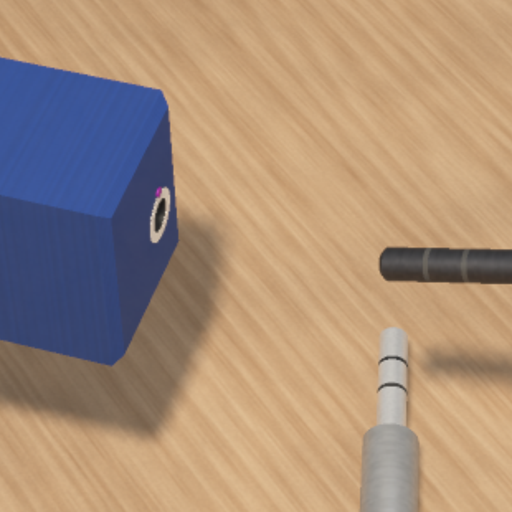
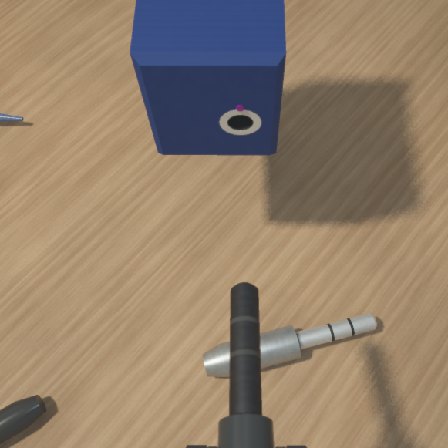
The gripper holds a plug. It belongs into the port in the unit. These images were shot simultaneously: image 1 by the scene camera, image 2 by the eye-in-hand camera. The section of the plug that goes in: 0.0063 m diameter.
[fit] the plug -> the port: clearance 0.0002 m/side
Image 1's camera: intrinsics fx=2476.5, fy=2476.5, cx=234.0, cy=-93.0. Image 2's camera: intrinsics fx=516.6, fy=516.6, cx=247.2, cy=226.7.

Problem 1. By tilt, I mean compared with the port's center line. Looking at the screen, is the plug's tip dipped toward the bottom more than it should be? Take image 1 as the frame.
Yes
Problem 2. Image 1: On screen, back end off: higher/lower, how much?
Higher, 10°
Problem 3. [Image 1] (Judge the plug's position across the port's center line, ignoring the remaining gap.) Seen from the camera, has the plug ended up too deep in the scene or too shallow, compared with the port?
Too deep
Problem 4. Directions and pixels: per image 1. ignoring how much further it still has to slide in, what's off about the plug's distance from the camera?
it's too far
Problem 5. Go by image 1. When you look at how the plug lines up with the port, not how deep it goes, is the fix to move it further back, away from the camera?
No
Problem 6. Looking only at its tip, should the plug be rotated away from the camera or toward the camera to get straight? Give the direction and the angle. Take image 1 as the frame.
Toward the camera, 11°
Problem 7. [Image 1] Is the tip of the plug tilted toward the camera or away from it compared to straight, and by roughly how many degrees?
Away from the camera, 11°
